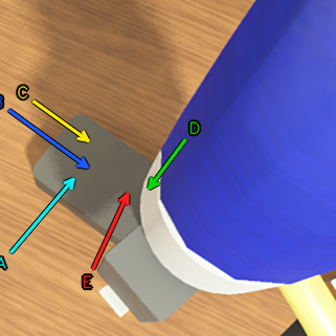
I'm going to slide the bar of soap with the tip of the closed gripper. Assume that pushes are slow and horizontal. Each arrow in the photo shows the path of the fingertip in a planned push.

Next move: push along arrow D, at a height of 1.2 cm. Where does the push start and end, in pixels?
From (184, 140) to (149, 187)

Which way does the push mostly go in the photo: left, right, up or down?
down

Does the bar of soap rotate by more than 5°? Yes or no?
Yes
